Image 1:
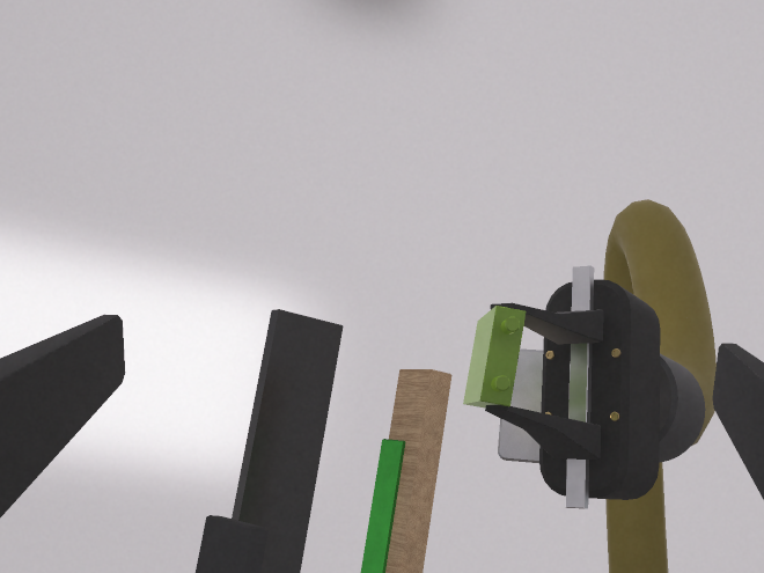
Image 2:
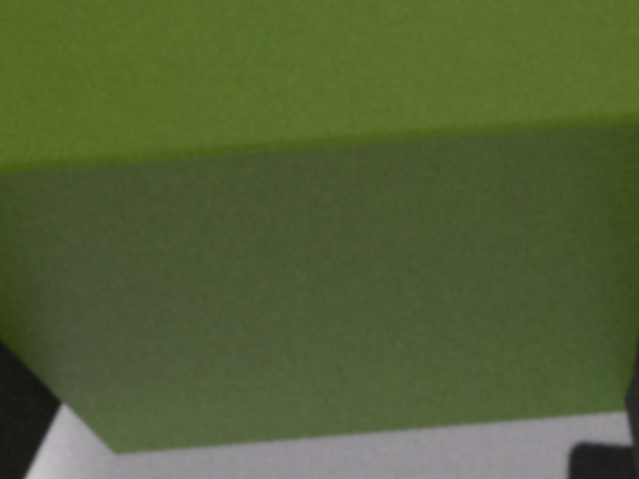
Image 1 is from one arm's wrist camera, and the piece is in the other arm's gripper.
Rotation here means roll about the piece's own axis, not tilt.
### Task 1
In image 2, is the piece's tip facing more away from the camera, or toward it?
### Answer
away

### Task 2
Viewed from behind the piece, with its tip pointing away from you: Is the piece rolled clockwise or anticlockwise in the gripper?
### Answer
anticlockwise

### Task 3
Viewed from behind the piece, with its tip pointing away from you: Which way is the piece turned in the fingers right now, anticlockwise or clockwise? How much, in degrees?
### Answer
anticlockwise, 6°

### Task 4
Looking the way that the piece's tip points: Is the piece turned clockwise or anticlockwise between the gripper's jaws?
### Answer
anticlockwise
